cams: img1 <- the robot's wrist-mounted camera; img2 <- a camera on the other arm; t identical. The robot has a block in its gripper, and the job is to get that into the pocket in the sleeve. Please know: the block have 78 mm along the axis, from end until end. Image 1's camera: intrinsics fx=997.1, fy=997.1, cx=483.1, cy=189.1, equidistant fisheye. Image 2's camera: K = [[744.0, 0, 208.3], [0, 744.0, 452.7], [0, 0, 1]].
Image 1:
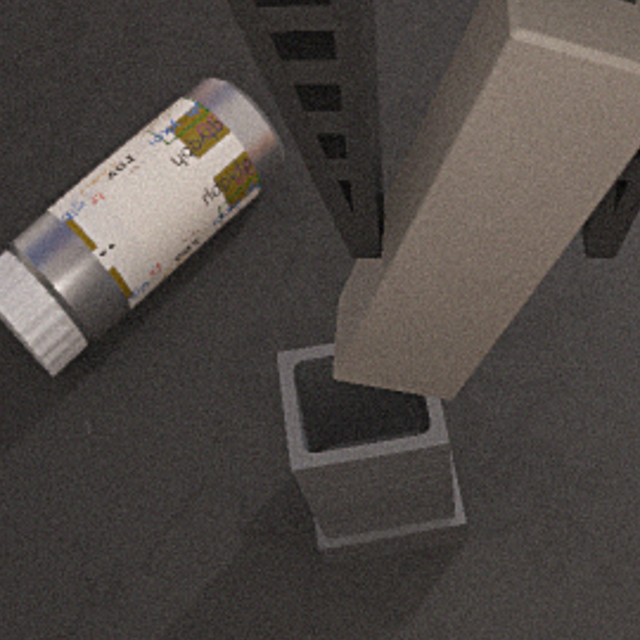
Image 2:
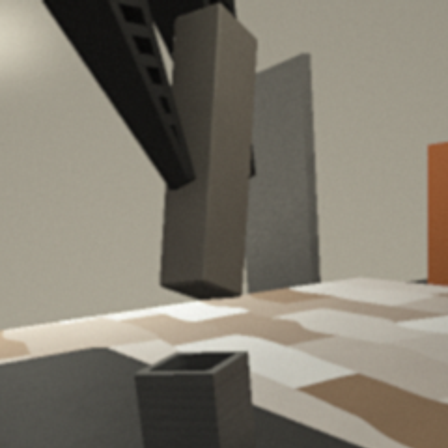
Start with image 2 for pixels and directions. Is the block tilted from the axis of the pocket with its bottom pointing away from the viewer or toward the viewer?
toward
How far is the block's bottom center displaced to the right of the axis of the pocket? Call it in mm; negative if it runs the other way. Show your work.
Bottom at [201, 292], pocket at [193, 361]
Gap along the axis ≈ 18.9 mm
Pushed straight in, it lands at [207, 356]
Its miss has a component of 14.8 px to the right
Scale that way ≈ 3.36 px/mm
Offset = 14.8 / 3.36 = 4.4 mm
Final answer: 4.4
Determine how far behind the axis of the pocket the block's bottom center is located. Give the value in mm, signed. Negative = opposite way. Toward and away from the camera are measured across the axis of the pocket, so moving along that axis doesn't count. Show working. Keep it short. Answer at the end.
Image 2: bottom at [201, 292], pocket at [193, 361]
Image 1: bottom at [394, 350], pocket at [360, 397]
Let g be the gap along the axis, d the offset away from image 2's camera, and s the offset to the right in image 2
s ≈ 4.4 mm
In image 2 it looks 19.8 mm out along the axis: 0.98 g + 0.2 d = 19.8
In image 1 it looks 7.6 mm across the axis (right is positive): 0.94 d + 0.33 s = 7.6
Solving: g = 18.9 mm, d = 6.5 mm
Final answer: 6.5
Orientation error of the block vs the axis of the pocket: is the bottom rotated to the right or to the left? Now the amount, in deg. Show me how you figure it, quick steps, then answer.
Bottom at [201, 292]
50 mm back along its center line: [211, 123]
If it were straight, that would be at [183, 107]
The difference has a component of 28.1 px to the right
At about 3.53 px/mm, that's 28.1 / 3.53 = 8.0 mm
Its upper end leans asin(8.0 / 50) = 9° that way, so its bottom points to the left
Final answer: 9° left
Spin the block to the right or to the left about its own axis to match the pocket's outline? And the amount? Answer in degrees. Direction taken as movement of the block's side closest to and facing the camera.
12° right
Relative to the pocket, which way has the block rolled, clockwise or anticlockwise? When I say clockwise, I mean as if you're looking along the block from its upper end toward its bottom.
clockwise
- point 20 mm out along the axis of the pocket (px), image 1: [347, 347]
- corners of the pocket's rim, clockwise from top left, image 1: [291, 362], [414, 341], [432, 432], [303, 455]
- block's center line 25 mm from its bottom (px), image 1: [442, 269]
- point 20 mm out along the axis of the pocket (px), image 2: [186, 293]
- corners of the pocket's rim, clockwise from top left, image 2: [146, 371], [180, 353], [237, 352], [207, 371]
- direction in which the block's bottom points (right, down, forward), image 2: [-0.06, 1.00, 0.00]
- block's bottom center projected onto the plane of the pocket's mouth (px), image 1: [402, 396]
